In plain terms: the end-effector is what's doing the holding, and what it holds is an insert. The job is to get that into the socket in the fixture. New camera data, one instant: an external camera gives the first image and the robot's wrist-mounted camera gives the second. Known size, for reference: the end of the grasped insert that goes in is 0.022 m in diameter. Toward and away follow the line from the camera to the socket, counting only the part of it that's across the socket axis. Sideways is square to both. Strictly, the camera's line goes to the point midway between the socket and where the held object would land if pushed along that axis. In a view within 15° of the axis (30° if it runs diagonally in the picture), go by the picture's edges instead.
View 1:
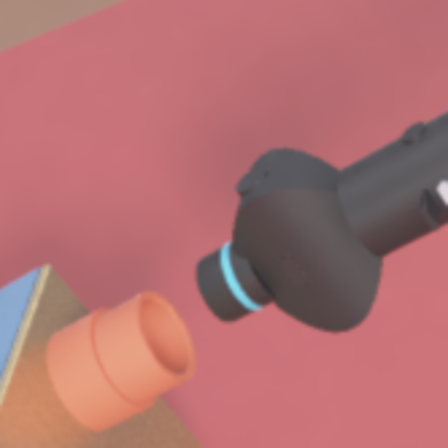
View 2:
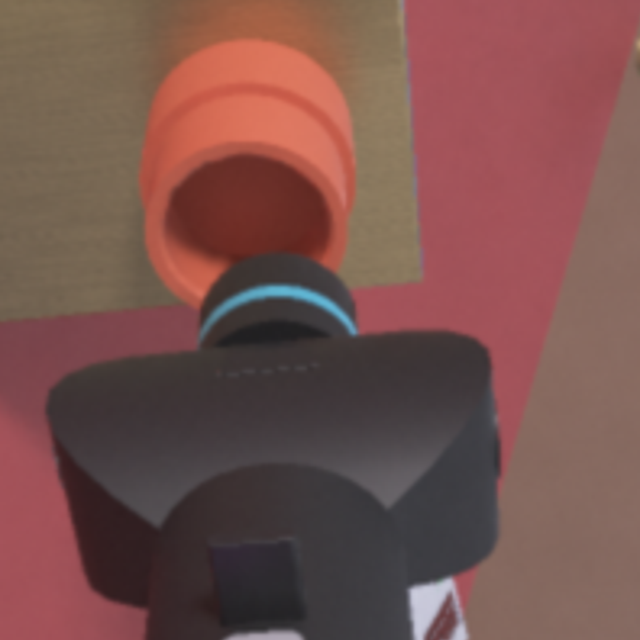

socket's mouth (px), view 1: (166, 335)
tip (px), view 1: (215, 291)
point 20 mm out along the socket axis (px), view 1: (218, 308)
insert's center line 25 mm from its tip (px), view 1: (282, 255)
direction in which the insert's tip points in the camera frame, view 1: [-0.77, 0.32, 0.55]
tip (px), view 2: (278, 317)
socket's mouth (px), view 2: (246, 233)
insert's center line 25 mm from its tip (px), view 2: (278, 419)
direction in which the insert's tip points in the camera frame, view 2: [0.00, -0.56, 0.83]
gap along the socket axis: 21.6 mm
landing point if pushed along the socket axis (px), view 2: (278, 244)
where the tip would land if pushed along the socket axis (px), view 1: (159, 321)
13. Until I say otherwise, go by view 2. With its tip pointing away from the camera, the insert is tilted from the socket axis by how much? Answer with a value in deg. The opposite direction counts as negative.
0
